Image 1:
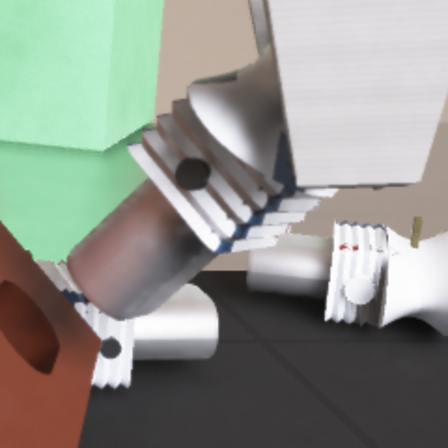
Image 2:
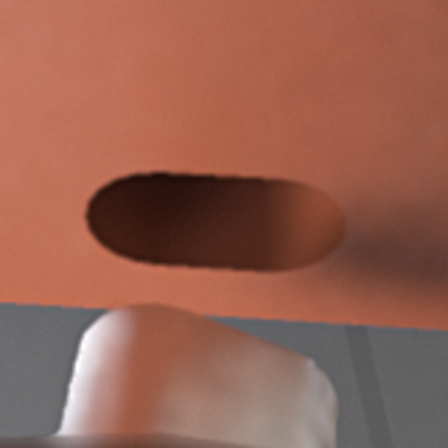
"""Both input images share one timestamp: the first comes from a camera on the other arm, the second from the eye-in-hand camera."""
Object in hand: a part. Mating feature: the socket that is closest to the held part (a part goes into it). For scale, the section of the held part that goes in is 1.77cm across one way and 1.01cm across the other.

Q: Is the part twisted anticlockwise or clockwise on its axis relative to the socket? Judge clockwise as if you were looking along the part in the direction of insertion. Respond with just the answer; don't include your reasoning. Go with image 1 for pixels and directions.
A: clockwise

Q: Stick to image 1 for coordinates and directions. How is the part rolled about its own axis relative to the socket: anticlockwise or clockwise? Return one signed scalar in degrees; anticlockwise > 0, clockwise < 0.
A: -20

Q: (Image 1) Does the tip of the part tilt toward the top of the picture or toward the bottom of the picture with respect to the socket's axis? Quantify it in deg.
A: 4 degrees down

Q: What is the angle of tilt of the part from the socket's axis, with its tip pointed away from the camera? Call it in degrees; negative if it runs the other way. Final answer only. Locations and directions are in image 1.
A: 6

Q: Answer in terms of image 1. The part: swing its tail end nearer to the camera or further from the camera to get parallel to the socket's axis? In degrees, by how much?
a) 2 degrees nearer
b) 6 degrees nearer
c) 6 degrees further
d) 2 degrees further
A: c

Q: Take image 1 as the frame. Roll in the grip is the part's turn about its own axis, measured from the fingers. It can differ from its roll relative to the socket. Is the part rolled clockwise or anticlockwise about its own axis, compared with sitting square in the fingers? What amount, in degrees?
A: 21 degrees clockwise

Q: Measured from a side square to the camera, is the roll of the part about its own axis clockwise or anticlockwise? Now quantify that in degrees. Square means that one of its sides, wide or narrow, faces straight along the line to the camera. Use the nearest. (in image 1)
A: 12 degrees clockwise

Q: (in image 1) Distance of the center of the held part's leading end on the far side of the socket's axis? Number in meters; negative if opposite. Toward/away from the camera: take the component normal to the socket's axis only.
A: 0.001

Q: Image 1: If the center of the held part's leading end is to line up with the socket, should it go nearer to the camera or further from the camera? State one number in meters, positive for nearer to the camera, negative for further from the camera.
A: 0.001

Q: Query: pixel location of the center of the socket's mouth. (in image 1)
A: (26,325)

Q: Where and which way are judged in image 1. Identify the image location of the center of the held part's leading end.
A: (109,285)

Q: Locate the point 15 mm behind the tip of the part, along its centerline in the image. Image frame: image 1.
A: (204,198)

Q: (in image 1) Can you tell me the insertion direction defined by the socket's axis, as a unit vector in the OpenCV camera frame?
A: [-0.75, 0.59, 0.30]

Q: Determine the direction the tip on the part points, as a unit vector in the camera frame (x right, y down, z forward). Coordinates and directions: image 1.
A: [-0.67, 0.63, 0.39]

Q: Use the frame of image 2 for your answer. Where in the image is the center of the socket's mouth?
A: (214,224)

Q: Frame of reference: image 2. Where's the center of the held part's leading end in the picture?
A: (210,370)

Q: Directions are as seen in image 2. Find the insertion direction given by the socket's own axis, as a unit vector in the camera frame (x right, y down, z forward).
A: [0.07, -0.80, 0.60]

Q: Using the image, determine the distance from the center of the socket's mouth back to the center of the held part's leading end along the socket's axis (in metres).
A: 0.011

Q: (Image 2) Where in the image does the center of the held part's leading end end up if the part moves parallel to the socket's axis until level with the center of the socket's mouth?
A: (215,243)

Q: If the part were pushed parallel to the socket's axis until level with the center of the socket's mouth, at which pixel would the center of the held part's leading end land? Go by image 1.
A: (38,339)
